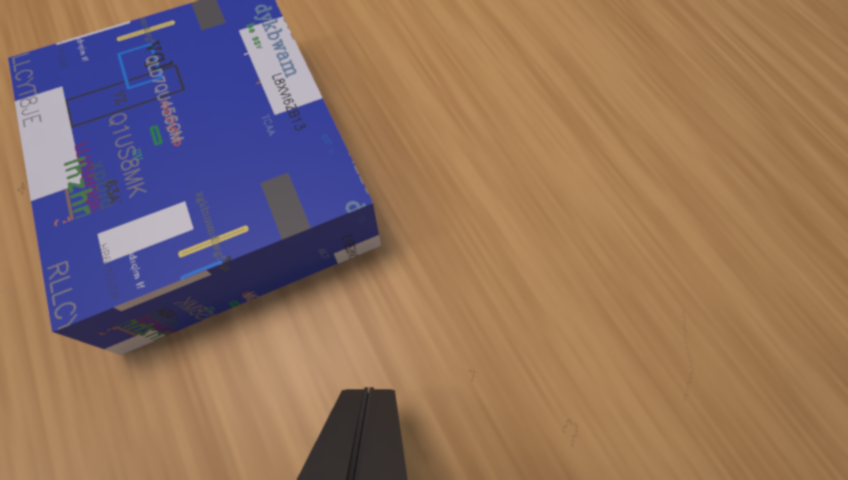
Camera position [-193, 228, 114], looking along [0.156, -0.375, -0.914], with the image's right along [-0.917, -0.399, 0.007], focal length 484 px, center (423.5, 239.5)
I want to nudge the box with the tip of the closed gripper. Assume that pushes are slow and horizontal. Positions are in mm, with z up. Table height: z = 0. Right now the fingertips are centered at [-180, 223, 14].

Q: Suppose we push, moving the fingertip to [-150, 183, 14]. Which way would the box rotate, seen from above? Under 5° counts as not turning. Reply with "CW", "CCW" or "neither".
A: CCW
